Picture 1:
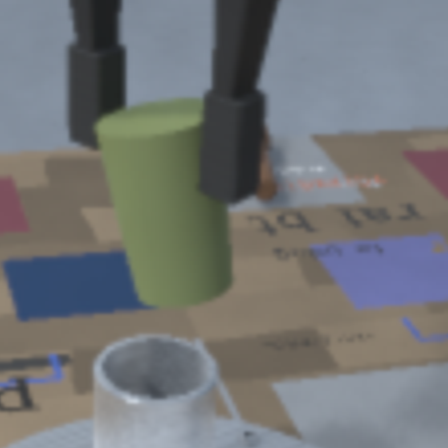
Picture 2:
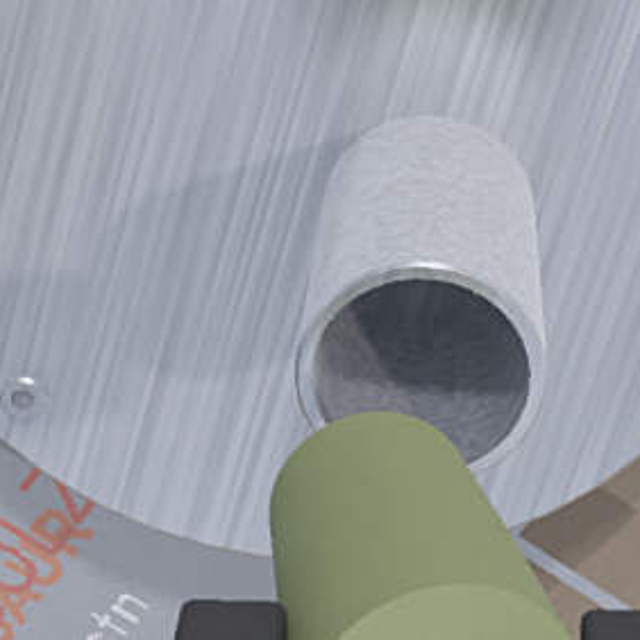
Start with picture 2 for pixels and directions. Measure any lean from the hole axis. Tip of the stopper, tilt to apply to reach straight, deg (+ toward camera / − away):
4°
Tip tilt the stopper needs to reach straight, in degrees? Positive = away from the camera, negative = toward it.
-4°
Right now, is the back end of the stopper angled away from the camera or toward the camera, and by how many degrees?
Toward the camera, 4 degrees
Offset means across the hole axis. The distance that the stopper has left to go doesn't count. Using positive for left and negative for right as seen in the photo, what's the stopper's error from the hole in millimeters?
+4.0 mm
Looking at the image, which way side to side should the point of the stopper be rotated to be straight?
Right
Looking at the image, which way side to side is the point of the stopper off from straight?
Left
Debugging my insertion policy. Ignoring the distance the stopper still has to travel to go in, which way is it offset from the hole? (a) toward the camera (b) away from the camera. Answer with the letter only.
b
